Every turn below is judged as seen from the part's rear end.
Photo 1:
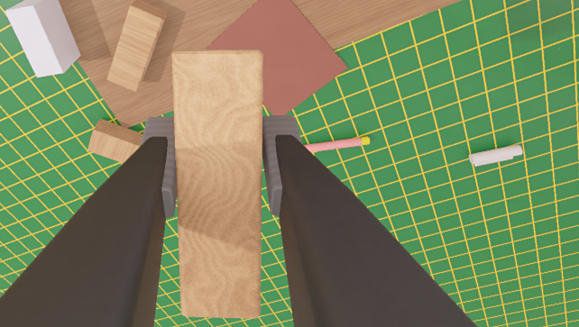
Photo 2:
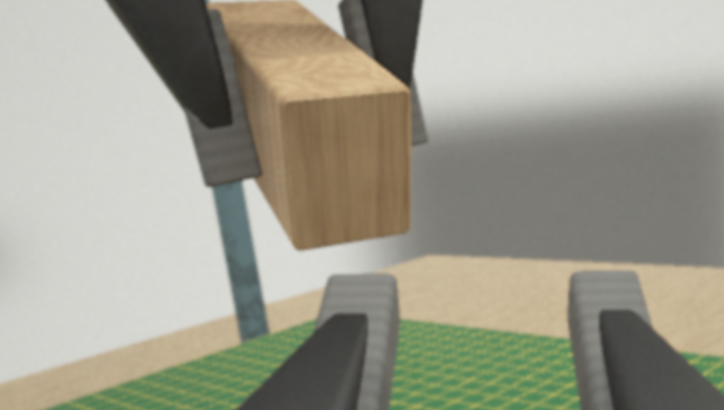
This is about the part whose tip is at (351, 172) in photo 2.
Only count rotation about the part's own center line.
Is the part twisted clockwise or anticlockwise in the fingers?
anticlockwise
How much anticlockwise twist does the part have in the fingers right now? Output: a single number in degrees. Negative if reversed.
4
